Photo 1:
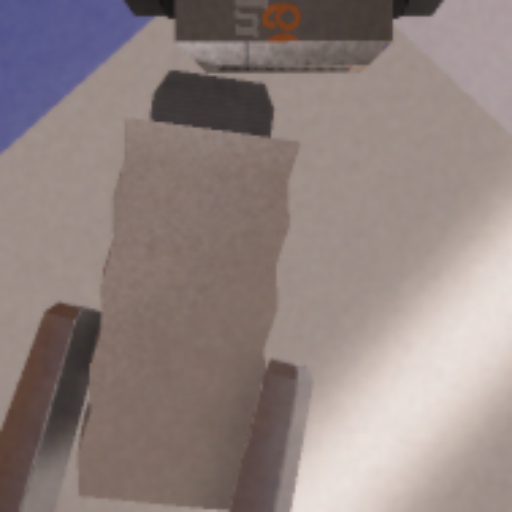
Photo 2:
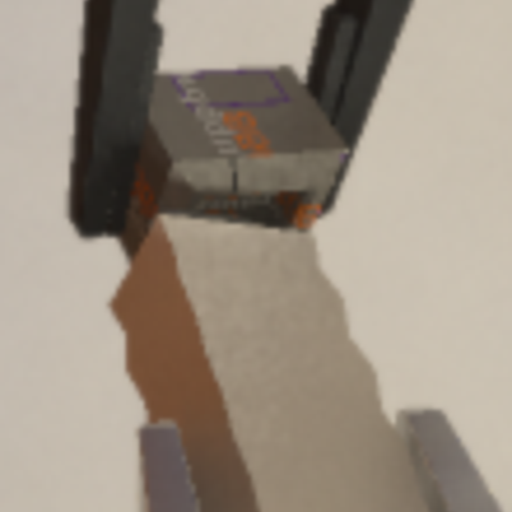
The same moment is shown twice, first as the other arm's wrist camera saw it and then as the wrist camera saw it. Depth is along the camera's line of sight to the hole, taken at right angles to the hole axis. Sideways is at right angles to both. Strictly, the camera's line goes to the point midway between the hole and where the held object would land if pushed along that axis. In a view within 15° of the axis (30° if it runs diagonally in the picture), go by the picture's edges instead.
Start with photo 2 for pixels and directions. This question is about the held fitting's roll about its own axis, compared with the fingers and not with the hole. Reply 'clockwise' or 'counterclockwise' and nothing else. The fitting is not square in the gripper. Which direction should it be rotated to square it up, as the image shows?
counterclockwise
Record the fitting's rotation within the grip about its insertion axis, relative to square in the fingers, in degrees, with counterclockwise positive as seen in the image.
-20°
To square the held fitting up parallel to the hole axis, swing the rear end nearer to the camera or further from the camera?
Further
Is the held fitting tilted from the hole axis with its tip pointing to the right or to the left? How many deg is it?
Right, 7°
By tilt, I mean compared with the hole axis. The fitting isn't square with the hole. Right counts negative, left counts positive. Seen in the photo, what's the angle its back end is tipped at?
7°
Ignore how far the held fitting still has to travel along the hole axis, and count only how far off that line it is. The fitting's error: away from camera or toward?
Toward the camera.
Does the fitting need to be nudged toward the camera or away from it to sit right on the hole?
Away from it
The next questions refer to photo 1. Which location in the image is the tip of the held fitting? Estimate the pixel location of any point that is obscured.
(215, 77)
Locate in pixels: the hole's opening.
(283, 68)
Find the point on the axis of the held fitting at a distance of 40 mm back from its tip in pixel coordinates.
(165, 441)
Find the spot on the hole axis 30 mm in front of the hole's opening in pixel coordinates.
(283, 344)
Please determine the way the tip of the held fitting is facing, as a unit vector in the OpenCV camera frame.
[0.14, -0.99, -0.03]
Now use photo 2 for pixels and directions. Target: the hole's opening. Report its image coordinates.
(249, 221)
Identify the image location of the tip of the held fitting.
(196, 230)
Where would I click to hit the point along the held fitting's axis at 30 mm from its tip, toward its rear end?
(282, 470)
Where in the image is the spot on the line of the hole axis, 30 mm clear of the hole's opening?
(383, 450)
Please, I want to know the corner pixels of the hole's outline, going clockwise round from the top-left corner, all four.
(206, 202), (310, 193), (289, 240), (187, 249)
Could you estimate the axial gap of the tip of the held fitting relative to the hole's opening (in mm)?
0.9 mm
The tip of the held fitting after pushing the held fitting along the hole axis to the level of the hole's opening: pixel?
(192, 224)
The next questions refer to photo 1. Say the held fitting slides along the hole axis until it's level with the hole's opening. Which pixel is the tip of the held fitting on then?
(215, 68)
